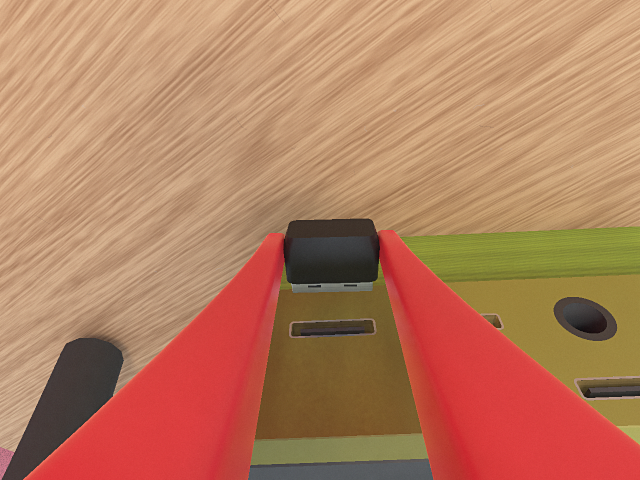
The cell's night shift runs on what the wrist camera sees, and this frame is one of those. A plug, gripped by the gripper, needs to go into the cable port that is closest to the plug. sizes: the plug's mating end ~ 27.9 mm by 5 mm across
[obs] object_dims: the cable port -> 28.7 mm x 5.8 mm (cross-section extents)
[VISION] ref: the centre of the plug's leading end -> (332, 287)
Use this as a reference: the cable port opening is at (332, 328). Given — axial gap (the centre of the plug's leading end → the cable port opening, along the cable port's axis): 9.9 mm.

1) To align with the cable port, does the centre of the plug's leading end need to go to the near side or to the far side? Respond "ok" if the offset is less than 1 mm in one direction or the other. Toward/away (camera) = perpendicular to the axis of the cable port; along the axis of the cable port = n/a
near side

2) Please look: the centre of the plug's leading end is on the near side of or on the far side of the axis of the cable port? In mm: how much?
10 mm to the far side

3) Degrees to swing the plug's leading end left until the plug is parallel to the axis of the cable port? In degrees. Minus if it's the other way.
-0.6

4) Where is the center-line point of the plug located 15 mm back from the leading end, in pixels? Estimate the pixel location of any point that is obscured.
(331, 255)

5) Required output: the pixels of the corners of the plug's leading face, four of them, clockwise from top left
(292, 283), (371, 281), (372, 291), (292, 293)

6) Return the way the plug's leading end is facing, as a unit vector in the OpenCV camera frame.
[0.03, 0.77, 0.63]

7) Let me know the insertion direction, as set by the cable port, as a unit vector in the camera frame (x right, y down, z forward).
[0.04, 0.77, 0.64]

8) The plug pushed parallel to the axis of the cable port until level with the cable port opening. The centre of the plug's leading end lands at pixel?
(332, 306)

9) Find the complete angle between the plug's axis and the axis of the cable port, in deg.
0.8
